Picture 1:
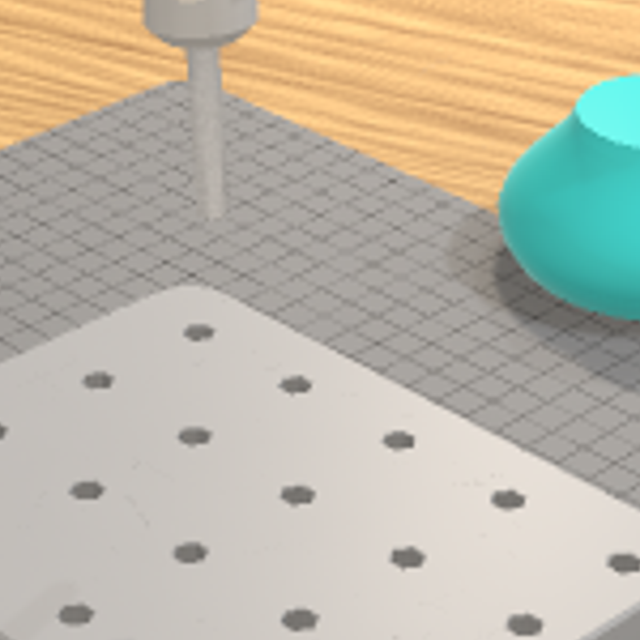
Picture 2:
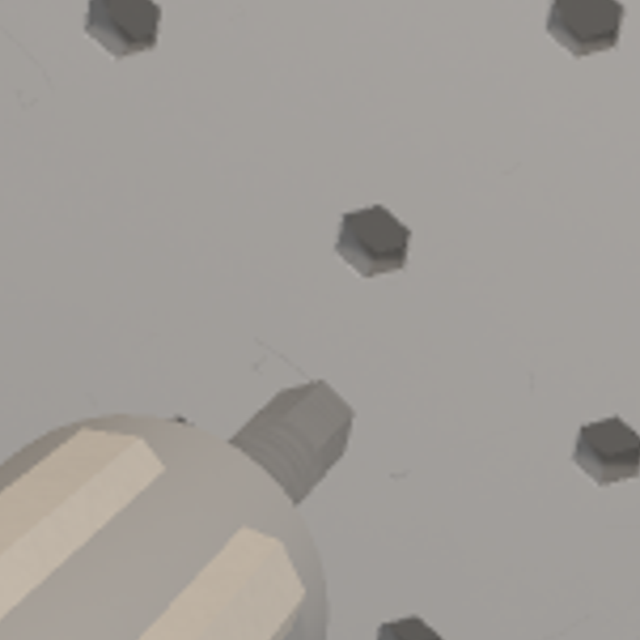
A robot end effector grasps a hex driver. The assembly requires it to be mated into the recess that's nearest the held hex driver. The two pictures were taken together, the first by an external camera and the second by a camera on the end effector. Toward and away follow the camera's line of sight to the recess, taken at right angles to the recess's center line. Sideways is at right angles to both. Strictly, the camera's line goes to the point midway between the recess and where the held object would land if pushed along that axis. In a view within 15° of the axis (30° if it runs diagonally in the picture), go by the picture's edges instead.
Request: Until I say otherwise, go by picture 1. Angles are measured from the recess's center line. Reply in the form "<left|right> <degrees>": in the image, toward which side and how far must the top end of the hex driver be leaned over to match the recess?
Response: right 3.5
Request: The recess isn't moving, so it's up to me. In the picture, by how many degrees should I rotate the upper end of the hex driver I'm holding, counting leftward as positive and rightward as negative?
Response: -3.5°
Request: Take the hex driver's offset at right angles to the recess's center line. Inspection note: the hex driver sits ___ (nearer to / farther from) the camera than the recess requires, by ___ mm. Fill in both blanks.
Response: Farther from, 2 mm
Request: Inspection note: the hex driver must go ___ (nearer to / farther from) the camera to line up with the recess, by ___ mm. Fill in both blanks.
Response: Nearer to, 2 mm
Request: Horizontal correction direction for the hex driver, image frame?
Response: left
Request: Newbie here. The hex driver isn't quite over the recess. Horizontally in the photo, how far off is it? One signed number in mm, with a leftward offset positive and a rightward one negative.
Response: -3 mm
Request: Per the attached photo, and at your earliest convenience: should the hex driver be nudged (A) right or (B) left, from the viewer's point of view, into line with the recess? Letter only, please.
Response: B
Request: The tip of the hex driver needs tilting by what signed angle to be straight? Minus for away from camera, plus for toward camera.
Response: -6.9°
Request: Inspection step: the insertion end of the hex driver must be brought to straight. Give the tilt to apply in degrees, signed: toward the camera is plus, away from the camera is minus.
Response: -6.9°
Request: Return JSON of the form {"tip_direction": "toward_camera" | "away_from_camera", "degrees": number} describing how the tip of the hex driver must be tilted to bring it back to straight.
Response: {"tip_direction": "away_from_camera", "degrees": 6.9}
